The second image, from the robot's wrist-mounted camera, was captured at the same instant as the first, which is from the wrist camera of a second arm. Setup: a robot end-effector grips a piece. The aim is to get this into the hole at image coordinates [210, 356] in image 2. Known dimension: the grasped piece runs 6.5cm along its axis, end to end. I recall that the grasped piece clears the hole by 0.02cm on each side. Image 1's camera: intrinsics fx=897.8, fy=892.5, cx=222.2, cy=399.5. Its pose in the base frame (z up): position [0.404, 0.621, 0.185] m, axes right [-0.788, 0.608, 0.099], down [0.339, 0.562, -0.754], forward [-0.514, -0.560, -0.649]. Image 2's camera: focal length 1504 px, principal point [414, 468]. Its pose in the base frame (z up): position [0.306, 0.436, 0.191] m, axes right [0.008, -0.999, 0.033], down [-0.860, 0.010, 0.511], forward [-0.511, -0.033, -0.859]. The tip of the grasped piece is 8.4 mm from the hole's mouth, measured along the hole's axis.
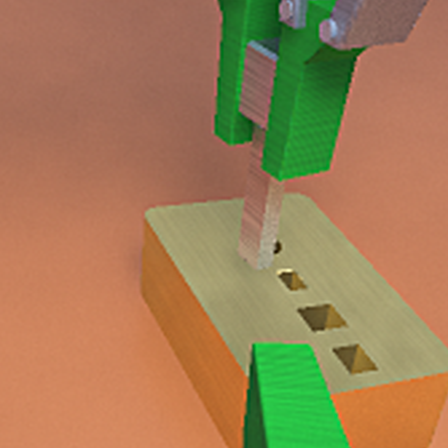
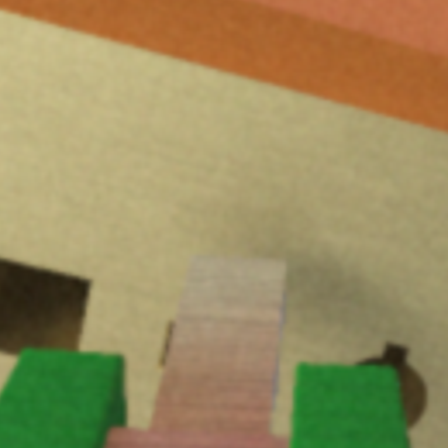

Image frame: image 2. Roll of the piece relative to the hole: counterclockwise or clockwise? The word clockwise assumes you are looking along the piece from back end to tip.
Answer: counterclockwise

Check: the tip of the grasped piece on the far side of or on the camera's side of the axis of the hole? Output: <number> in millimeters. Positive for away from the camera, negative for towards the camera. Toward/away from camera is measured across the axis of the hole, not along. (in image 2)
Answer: -14

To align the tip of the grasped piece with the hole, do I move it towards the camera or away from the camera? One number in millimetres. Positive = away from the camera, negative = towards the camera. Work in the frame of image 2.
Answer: 14

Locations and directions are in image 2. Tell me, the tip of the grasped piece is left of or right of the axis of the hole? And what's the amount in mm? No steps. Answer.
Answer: 2 mm right

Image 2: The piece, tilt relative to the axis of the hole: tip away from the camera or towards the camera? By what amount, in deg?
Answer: 0°

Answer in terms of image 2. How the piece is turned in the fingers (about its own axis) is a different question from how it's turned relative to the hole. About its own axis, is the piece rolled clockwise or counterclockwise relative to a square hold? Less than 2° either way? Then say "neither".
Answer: neither

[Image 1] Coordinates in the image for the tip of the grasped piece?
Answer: [254, 261]

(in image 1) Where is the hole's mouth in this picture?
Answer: [292, 279]

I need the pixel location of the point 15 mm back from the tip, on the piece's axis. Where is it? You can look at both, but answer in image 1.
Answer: [260, 217]

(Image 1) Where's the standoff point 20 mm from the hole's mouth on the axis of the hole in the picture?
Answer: [302, 224]

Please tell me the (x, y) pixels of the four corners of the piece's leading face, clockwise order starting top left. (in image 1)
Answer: [237, 255], [252, 251], [271, 267], [256, 271]

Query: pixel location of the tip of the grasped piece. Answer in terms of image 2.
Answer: [238, 280]

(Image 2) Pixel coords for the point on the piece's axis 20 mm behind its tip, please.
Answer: [224, 364]

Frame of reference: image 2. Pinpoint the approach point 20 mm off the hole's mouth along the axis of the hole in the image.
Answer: [194, 440]

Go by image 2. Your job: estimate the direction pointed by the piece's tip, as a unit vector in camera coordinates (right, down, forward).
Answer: [-0.03, -0.51, 0.86]

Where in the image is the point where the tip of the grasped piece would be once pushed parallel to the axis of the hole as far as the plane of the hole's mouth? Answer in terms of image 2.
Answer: [243, 250]

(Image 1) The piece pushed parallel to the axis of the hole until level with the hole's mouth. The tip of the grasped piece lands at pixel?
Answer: [251, 284]

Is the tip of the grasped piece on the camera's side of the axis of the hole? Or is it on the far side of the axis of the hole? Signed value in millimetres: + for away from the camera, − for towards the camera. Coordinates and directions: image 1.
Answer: -6

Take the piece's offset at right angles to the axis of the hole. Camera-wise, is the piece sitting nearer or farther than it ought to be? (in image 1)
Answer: nearer

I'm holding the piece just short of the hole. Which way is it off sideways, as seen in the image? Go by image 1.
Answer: Left.
